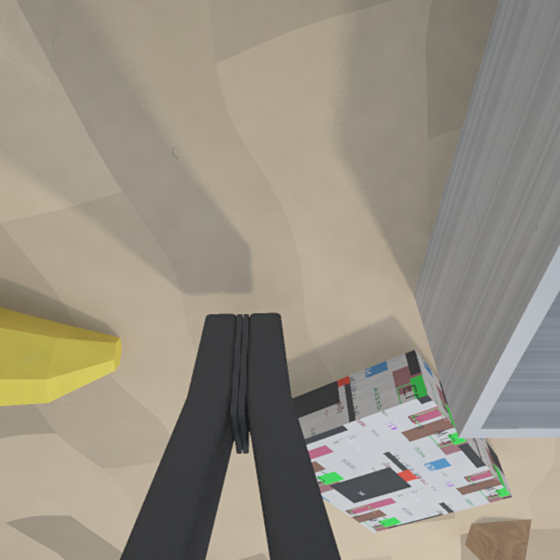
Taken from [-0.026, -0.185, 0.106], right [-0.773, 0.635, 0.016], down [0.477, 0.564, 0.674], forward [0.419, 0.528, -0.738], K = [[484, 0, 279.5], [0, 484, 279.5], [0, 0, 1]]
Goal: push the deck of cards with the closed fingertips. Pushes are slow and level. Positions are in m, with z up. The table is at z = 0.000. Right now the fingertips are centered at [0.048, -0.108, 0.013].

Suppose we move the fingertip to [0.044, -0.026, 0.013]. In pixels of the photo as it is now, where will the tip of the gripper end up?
[401, 441]

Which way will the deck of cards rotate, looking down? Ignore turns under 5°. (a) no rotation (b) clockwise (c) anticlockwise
b

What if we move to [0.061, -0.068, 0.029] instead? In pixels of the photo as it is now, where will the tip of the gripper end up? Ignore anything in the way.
[295, 453]

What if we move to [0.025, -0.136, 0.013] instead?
[241, 235]

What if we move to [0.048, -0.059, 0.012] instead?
[342, 404]
